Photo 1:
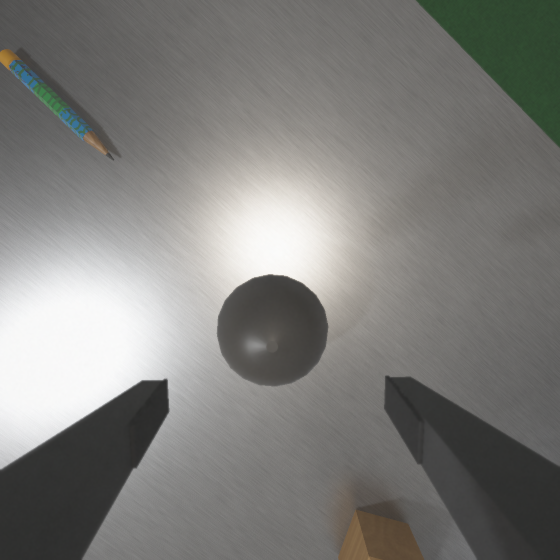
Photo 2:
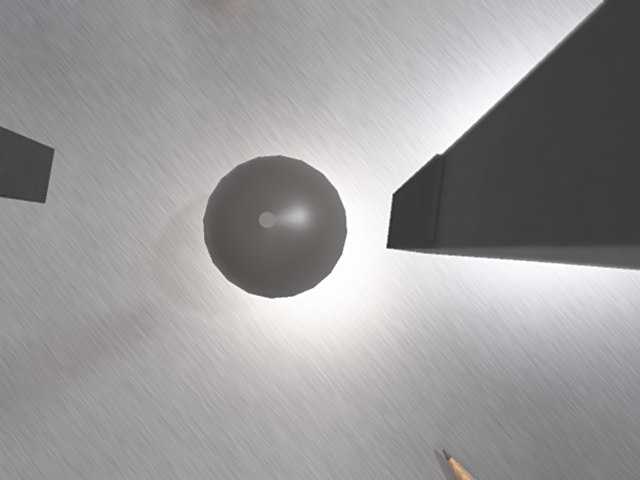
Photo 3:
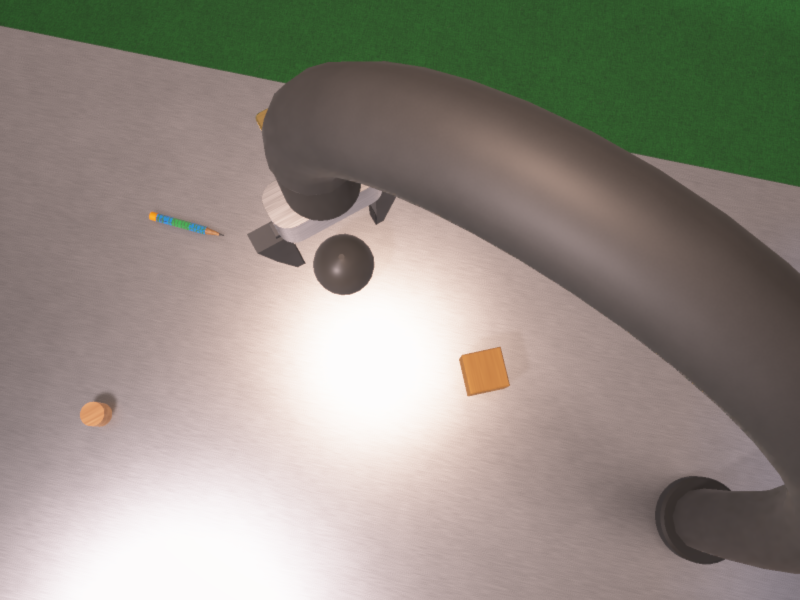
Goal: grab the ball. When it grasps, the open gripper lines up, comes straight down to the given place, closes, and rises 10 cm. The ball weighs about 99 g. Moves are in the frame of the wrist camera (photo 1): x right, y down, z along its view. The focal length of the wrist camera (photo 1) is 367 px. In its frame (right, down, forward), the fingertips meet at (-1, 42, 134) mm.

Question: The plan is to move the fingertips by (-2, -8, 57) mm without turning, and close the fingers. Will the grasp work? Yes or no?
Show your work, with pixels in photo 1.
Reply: Open fingertips: (197, 345) and (349, 343)
Their height above the table: 70 mm
Way in: clear.
Between the pads: nothing. They close 2 mm short of it.
Answer: No
